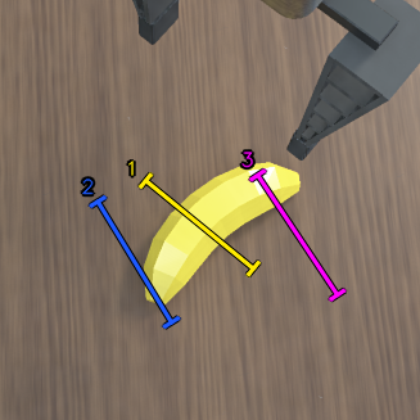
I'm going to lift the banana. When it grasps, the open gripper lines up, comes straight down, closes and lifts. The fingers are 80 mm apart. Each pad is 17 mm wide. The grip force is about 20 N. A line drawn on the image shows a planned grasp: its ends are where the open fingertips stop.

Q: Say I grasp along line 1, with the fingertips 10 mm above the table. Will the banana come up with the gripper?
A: Yes
